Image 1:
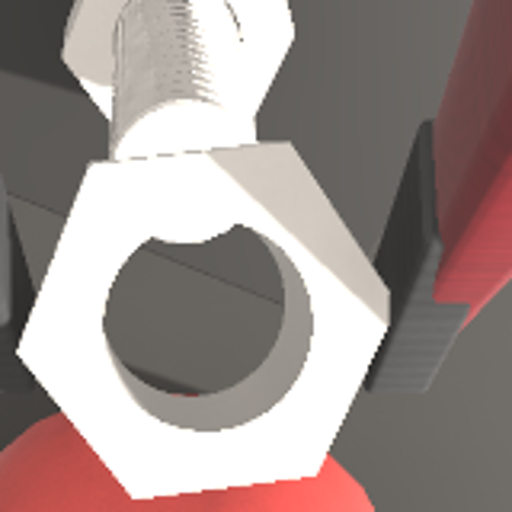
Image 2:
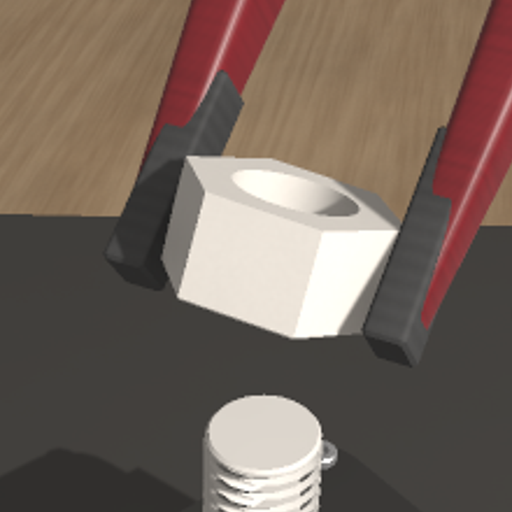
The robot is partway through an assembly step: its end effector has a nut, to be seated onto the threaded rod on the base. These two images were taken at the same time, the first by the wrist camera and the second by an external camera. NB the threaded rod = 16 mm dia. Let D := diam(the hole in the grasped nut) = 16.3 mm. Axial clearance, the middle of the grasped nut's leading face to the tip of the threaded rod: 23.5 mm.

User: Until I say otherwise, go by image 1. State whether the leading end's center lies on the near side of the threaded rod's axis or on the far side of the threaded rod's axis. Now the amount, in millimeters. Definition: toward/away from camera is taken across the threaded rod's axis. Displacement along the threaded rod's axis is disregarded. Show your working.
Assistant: Image 1: leading end at (193, 304), threaded rod at (183, 175)
Image 2: leading end at (267, 295), threaded rod at (263, 431)
Let g be the gap along the axis, d the offset away from image 1's camera, and s the offset to the right in image 1
s ≈ 0.3 mm
In image 1 it looks 10.8 mm out along the axis: 0.41 g + 0.91 d = 10.8
In image 2 it looks 16.7 mm out along the axis: 0.74 g - 0.62 d - 0.25 s = 16.7
Solving: g = 23.7 mm, d = 1.2 mm
=> far side, 1.2 mm
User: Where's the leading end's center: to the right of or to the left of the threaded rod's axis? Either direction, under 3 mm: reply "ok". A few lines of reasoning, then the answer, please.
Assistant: Leading end at (193, 304), threaded rod at (183, 175)
Gap along the axis ≈ 23.5 mm
Pushed straight on, it lands at (187, 186)
Its miss has a component of 2.8 px right
Scale that way ≈ 9.76 px/mm
Offset = 2.8 / 9.76 = 0.3 mm
=> ok
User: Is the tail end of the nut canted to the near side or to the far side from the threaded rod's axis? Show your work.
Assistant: Leading end at (193, 304)
10 mm back along its center line: (204, 321)
If it were straight, that would be at (196, 368)
The difference has a component of 40.7 px to the near side
At about 10.63 px/mm, that's 40.7 / 10.63 = 3.8 mm
Its tail end leans asin(3.8 / 10) = 22° that way, so its leading end points to the far side
=> near side
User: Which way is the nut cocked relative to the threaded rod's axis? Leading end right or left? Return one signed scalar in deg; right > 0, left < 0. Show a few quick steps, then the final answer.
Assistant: Leading end at (193, 304)
10 mm back along its center line: (204, 321)
If it were straight, that would be at (196, 368)
The difference has a component of 9.8 px right
At about 12.41 px/mm, that's 9.8 / 12.41 = 0.8 mm
Its tail end leans asin(0.8 / 10) = 5° that way, so its leading end points left
=> -5
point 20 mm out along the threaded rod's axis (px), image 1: (188, 273)
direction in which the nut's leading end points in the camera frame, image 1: [-0.08, -0.32, 0.94]
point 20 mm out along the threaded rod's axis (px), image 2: (268, 311)
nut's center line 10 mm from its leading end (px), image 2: (288, 220)
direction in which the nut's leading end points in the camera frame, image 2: [-0.27, 0.95, 0.17]
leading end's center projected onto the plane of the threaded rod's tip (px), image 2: (262, 437)
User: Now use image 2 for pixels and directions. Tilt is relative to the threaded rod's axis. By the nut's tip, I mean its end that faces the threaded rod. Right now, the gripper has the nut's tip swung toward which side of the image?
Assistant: Left
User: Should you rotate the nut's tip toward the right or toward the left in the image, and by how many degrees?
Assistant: Toward the right, 13°
